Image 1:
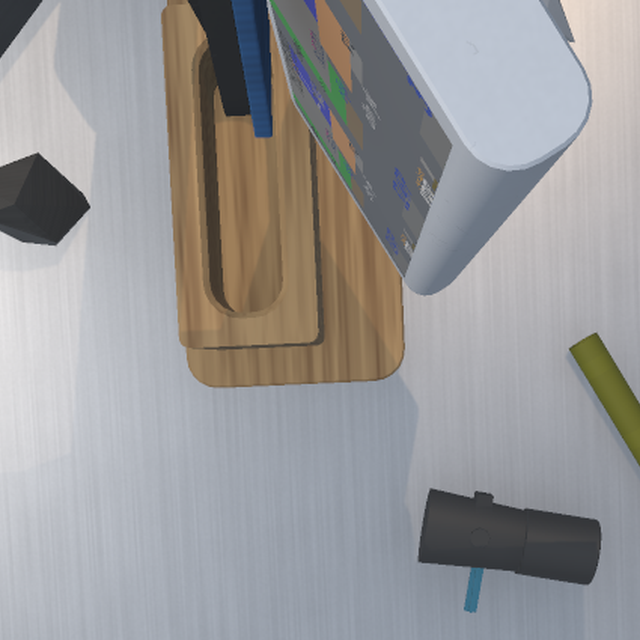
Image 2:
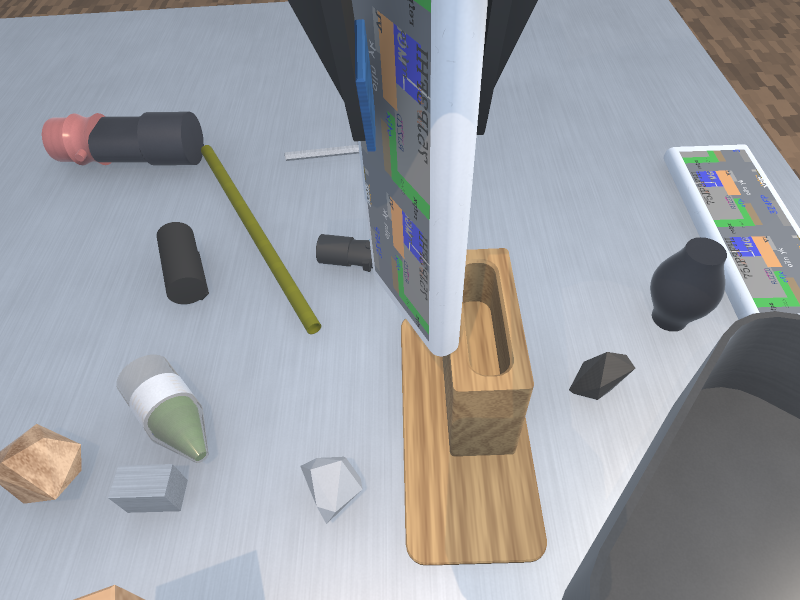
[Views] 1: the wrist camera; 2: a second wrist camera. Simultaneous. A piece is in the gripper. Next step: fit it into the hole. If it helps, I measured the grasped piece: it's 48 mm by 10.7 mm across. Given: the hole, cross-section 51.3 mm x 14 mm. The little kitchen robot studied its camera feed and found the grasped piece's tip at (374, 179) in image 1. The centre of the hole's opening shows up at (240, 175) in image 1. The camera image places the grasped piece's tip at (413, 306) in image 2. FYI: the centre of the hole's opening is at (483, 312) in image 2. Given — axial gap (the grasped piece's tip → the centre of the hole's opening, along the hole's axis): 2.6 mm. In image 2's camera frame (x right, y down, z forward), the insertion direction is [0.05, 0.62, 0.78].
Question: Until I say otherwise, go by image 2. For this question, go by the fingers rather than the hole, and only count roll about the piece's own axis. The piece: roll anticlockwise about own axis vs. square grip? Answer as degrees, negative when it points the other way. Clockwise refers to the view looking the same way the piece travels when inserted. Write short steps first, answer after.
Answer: Across its lower end, its midline runs from (401, 312) to (426, 300)
Square in the fingers, that would run from (399, 306) to (428, 305)
So it's rolled about 30° anticlockwise
Answer: 30

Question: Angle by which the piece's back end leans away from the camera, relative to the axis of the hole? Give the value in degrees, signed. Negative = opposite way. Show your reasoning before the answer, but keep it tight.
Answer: Lower end at (413, 306)
50 mm back along its center line: (410, 204)
If it were straight, that would be at (408, 201)
The difference has a component of 2.4 px nearer to the camera
At about 2.3 px/mm, that's 2.4 / 2.3 = 1.0 mm
Its back end leans asin(1.0 / 50) = 1° that way, so its lower end points further from the camera
Answer: -1

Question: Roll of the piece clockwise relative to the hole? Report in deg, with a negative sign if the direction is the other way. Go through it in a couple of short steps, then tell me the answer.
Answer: Across its lower end, its midline runs from (401, 312) to (426, 300)
Matched to the hole, that would run from (399, 306) to (428, 305)
So it's rolled about 30° anticlockwise
Answer: -30

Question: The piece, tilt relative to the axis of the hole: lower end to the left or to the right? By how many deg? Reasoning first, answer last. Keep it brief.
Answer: Lower end at (413, 306)
50 mm back along its center line: (410, 204)
If it were straight, that would be at (408, 201)
The difference has a component of 2.2 px to the right
At about 3.4 px/mm, that's 2.2 / 3.4 = 0.6 mm
Its back end leans asin(0.6 / 50) = 1° that way, so its lower end points to the left
Answer: Left, 1°

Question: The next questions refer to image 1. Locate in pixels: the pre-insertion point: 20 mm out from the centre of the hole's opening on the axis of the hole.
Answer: (229, 157)

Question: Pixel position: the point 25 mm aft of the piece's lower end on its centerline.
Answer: (375, 153)

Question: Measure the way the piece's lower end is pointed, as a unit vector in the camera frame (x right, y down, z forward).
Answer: [0.04, -0.06, 1.00]

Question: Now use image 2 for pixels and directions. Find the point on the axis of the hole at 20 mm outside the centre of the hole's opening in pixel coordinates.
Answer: (487, 276)

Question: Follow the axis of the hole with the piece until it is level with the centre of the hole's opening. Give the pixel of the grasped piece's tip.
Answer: (414, 310)

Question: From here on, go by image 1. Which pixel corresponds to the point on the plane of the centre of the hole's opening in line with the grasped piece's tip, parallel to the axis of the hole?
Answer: (374, 181)

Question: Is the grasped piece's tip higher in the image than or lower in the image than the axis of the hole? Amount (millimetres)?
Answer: Lower, 1.3 mm
